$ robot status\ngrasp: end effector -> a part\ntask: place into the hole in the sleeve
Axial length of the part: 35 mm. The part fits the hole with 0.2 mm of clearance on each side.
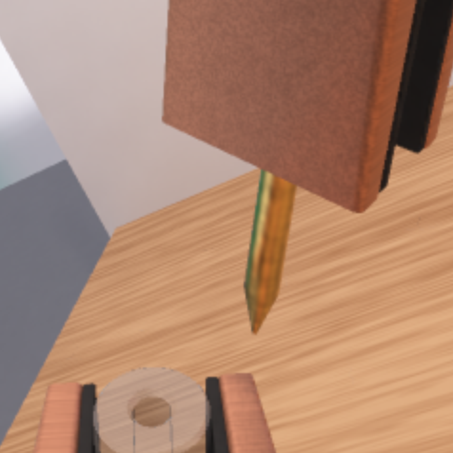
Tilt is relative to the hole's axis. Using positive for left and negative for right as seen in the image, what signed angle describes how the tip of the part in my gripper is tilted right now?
7°
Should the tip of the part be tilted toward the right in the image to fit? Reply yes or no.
yes
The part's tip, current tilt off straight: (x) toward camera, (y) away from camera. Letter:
y
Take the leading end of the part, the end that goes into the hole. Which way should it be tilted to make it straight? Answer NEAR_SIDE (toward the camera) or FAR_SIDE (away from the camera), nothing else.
NEAR_SIDE
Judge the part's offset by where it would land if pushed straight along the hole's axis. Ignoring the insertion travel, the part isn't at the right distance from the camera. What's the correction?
Bring it closer to the camera.
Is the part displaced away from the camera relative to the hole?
Yes
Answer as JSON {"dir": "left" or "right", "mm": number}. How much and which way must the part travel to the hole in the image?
{"dir": "left", "mm": 11}
